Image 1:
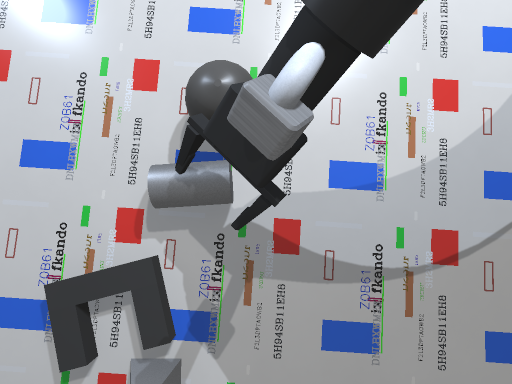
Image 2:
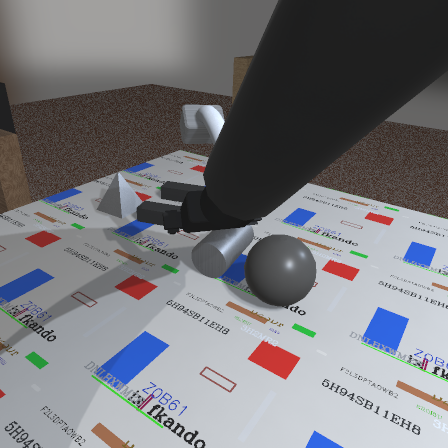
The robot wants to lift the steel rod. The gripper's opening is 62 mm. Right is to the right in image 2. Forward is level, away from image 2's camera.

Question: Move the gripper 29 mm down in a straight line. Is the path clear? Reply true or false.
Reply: false
